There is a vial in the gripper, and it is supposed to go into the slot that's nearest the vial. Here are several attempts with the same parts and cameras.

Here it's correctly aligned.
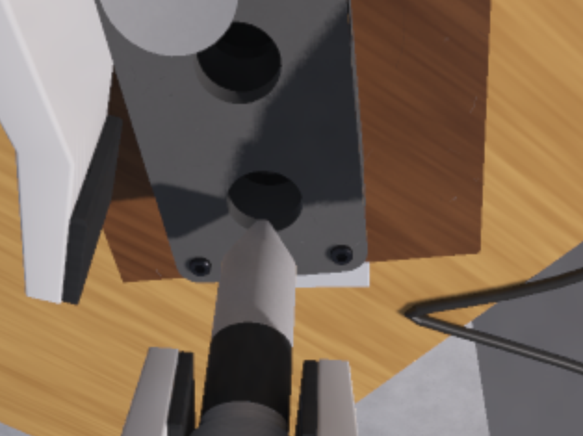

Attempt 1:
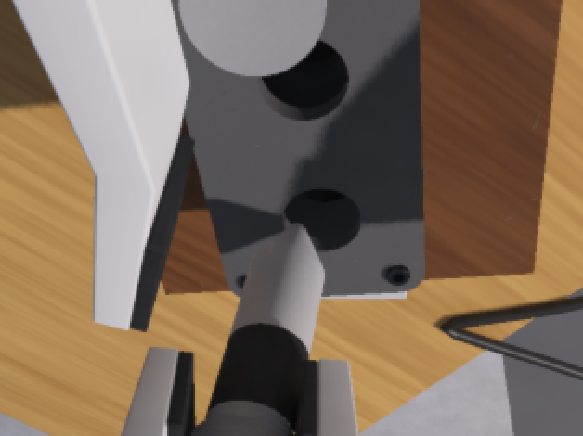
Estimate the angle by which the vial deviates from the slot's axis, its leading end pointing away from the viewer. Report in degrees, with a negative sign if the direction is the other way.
0
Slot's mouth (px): [321, 221]
